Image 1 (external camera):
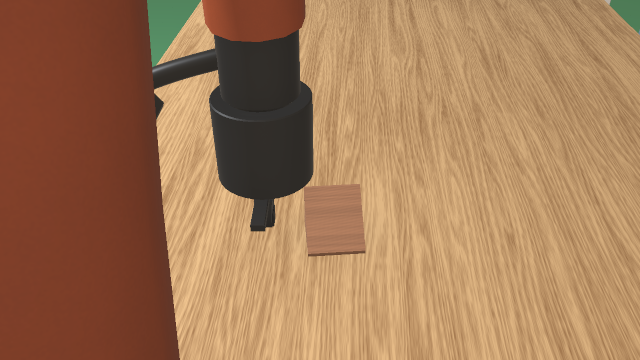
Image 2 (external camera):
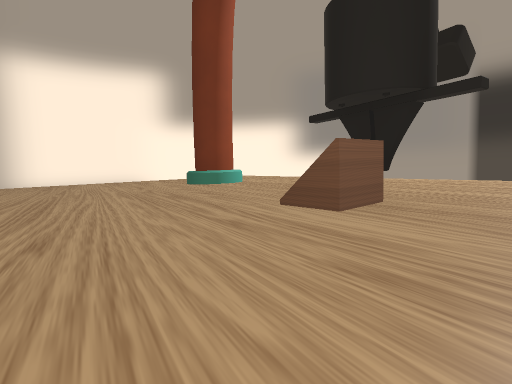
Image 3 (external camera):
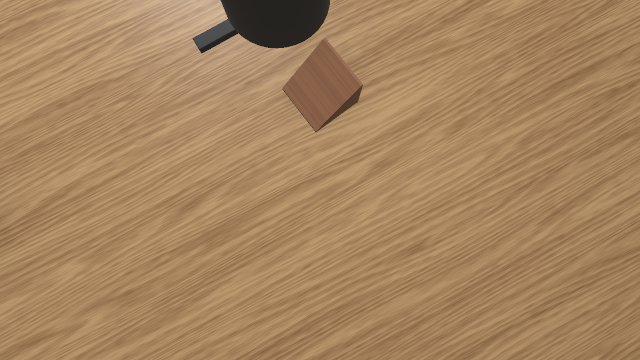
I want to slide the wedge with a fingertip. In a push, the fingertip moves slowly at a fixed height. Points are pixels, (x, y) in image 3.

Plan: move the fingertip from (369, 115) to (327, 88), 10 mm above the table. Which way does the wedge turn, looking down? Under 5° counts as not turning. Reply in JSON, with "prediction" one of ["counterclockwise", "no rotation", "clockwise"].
{"prediction": "no rotation"}
